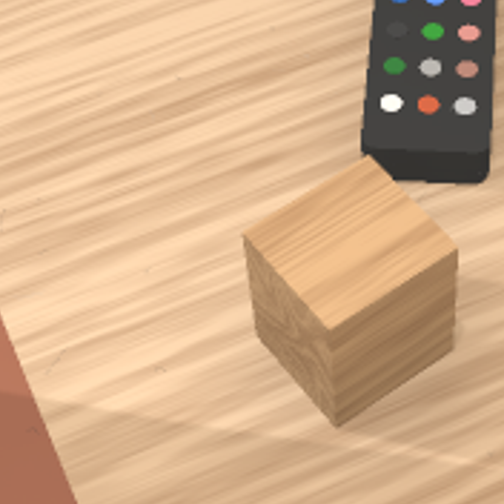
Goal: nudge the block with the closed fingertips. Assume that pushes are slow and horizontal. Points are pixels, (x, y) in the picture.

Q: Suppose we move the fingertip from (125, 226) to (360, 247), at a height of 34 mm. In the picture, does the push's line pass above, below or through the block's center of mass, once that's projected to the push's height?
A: Above it

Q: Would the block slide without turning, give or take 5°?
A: No.
